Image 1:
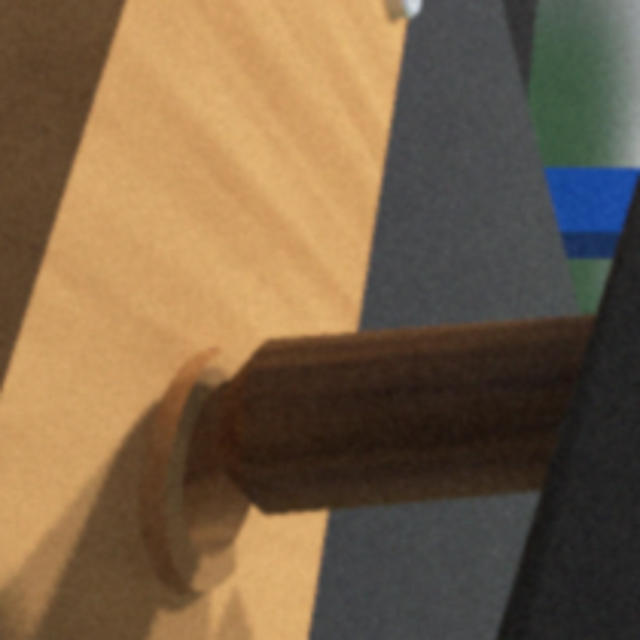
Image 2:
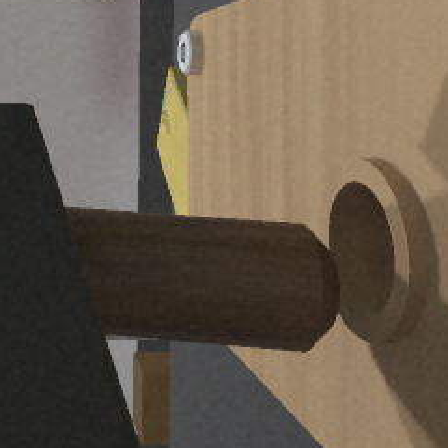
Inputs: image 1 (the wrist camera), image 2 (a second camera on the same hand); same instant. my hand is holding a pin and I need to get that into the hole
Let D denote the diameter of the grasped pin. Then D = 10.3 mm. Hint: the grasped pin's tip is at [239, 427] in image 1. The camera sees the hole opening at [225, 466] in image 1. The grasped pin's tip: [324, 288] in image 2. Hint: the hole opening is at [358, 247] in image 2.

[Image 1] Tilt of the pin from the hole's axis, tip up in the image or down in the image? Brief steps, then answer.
Tip at [239, 427]
10 mm back along its center line: [410, 413]
If it were straight, that would be at [406, 428]
The difference has a component of 14.7 px up in the image
At about 17.25 px/mm, that's 14.7 / 17.25 = 0.9 mm
Its tail end leans asin(0.9 / 10) = 5° that way, so its tip points down in the image
Final answer: down
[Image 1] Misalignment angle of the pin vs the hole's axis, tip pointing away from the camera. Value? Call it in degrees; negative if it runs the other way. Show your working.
If it were straight, the pin would be seen about 67° from end-on
It's seen about 71° from end-on
Its tail end leans 71 - 67 = 4° farther from the camera, so its tip points closer to the camera
Final answer: -4
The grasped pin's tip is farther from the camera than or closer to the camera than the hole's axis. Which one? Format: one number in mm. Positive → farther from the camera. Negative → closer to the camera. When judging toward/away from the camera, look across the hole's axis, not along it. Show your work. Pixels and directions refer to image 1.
Image 1: tip at [239, 427], hole at [225, 466]
Image 2: tip at [324, 288], hole at [358, 247]
Let g be the gap along the axis, d the offset away from image 1's camera, and s the offset downward in image 1
s ≈ -2.2 mm
In image 1 it looks 0.5 mm out along the axis: 0.91 g + 0.4 d + 0.01 s = 0.5
In image 2 it looks 3.3 mm across the axis (down is positive): -1.0 d - 0.01 s = 3.3
Solving: g = 2.0 mm, d = -3.3 mm
Final answer: -3.3
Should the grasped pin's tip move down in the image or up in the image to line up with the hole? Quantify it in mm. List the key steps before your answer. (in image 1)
Tip at [239, 427], hole at [225, 466]
Gap along the axis ≈ 2.0 mm
Pushed straight in, it lands at [205, 427]
Its miss has a component of 38.4 px up in the image
Scale that way ≈ 17.18 px/mm
Offset = 38.4 / 17.18 = 2.2 mm
Final answer: down, 2.2 mm
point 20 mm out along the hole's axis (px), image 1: [546, 466]
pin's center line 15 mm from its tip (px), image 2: [139, 273]
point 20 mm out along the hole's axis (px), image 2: [108, 248]
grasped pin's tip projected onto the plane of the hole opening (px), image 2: [349, 288]
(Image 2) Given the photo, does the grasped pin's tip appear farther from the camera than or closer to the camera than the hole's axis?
farther
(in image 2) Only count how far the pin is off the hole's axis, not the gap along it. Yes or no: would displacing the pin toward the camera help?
Yes
